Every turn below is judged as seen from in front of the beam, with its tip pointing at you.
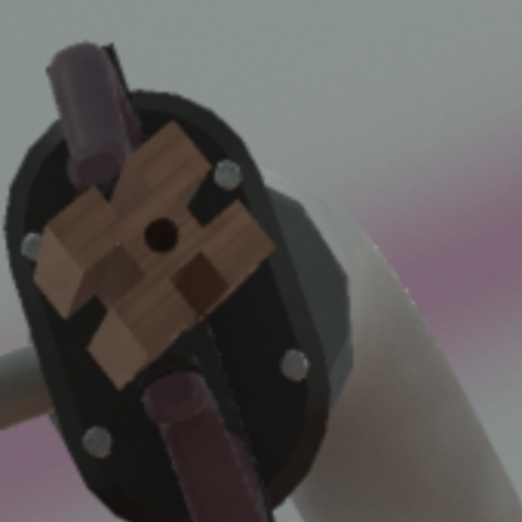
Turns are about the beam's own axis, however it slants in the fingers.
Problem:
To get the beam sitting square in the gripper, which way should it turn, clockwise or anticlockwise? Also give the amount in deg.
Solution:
clockwise, 20 deg
